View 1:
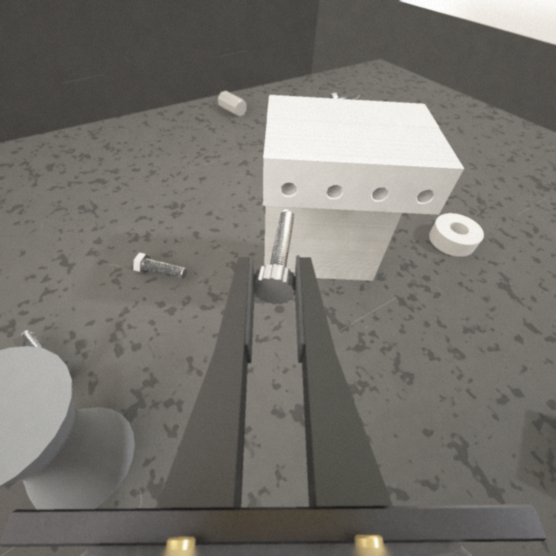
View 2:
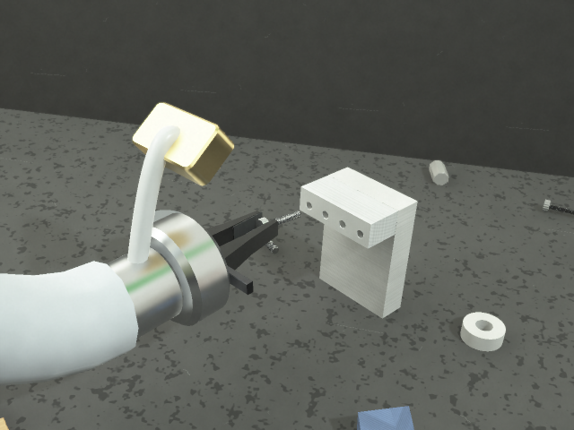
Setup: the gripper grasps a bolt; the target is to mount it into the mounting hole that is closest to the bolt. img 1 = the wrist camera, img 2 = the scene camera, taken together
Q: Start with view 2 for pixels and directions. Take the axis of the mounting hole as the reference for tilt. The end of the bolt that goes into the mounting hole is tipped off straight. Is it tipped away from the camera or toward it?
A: toward
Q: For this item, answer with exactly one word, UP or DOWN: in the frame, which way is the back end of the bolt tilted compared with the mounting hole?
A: UP
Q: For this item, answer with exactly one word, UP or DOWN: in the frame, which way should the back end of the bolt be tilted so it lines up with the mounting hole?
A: DOWN
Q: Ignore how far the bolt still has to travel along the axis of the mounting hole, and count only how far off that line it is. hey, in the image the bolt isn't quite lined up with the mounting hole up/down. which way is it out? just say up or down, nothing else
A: down
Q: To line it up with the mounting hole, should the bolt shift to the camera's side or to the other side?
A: the camera's side
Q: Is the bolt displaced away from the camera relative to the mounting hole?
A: Yes
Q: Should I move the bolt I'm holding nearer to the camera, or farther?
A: I should move it nearer.
